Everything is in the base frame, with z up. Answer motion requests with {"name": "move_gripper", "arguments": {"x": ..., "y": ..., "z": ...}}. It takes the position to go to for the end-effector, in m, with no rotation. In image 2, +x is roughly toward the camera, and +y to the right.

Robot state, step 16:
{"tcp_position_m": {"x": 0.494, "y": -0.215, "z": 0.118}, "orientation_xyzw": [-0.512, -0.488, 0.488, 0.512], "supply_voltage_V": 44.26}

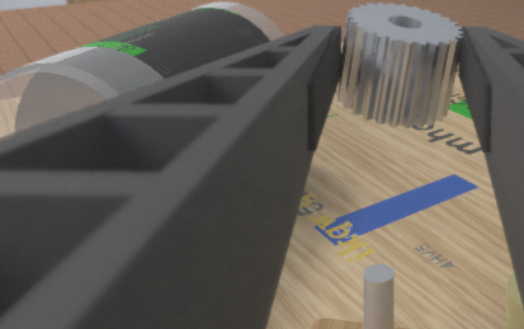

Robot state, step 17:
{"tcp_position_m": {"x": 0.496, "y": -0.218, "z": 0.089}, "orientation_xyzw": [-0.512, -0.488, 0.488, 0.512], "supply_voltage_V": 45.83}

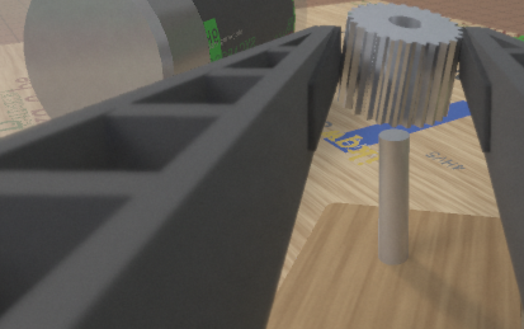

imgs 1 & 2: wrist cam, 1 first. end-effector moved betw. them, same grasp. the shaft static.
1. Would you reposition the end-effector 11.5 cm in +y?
{"name": "move_gripper", "arguments": {"x": 0.496, "y": -0.103, "z": 0.089}}
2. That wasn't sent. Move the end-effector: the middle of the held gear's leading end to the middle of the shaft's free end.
{"name": "move_gripper", "arguments": {"x": 0.492, "y": -0.217, "z": 0.080}}
